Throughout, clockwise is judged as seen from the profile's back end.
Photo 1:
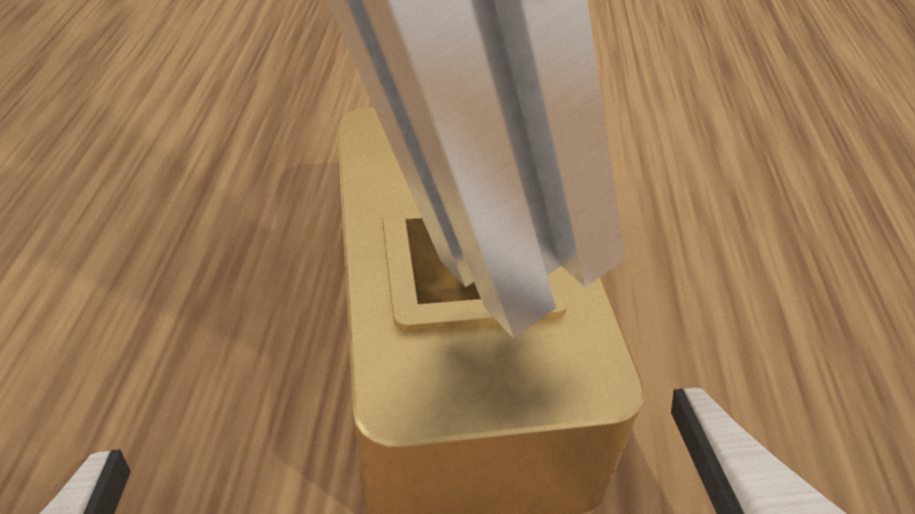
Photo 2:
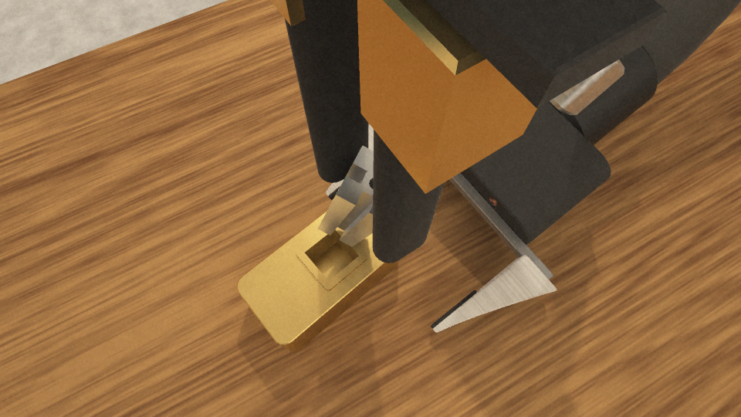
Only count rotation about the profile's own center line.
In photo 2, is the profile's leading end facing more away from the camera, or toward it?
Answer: away
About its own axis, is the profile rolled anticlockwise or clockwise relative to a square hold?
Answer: anticlockwise
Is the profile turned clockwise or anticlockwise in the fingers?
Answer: anticlockwise
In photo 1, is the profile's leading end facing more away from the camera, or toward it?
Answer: away
